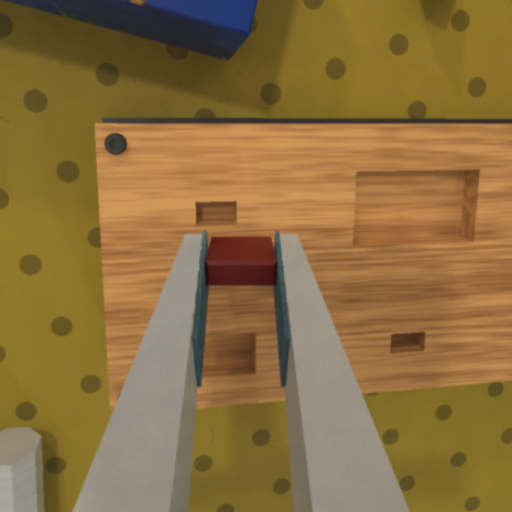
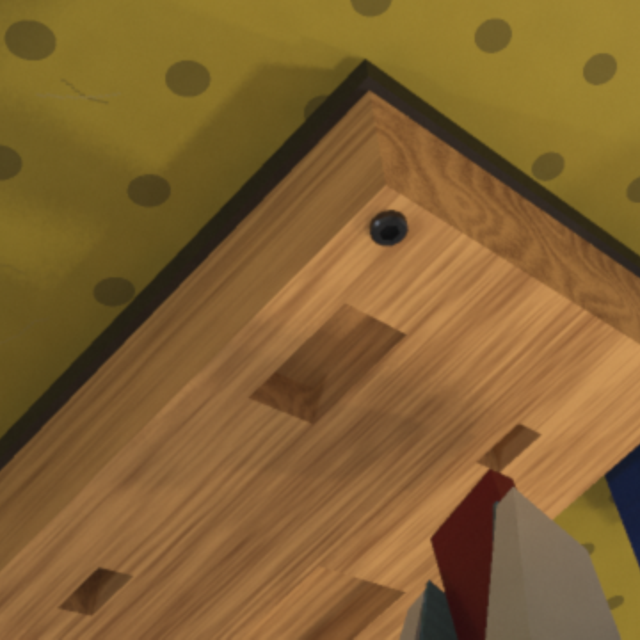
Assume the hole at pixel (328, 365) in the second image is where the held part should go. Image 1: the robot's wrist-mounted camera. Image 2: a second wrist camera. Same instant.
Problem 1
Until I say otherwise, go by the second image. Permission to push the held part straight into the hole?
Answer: Not yet. Tilt the held part's tail end 6 deg left and 5 deg to the far side, pivoting on its leading end. Shift the held part 20.7 mm left and 31.7 mm to the near side. Then slide it straight in.
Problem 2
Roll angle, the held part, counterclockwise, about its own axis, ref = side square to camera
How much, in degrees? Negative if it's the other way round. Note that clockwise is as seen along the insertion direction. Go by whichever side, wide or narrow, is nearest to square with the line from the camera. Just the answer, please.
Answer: 33
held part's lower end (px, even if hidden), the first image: (241, 246)
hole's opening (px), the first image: (217, 356)
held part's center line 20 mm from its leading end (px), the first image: (241, 268)
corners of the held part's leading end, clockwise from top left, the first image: (214, 239), (267, 239), (267, 253), (215, 253)
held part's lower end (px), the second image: (470, 503)
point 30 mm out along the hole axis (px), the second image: (337, 556)
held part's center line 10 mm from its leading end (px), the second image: (488, 557)
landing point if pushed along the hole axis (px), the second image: (460, 455)
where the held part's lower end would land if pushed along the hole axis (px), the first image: (236, 238)
